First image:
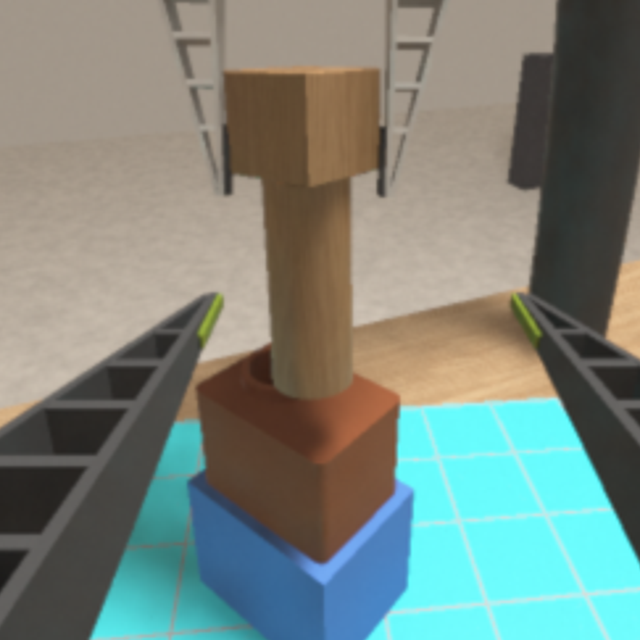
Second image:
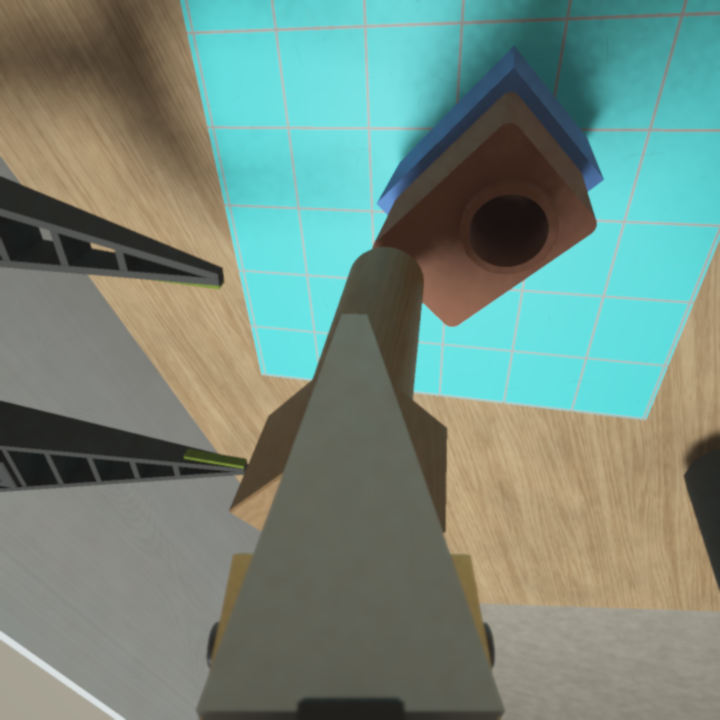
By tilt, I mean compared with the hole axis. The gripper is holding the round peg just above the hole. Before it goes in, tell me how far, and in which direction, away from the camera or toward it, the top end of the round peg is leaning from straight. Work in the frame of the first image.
5 degrees, away from the camera
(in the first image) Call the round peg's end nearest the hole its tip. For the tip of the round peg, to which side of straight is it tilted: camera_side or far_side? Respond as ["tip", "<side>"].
["tip", "camera_side"]
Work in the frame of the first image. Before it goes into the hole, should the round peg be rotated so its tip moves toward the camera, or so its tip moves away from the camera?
It should be rotated so its tip moves away from the camera.
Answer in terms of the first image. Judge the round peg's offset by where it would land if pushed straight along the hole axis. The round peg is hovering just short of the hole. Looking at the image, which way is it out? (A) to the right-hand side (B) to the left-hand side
A
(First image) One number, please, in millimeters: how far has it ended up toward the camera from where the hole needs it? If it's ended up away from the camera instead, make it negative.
+45.2 mm
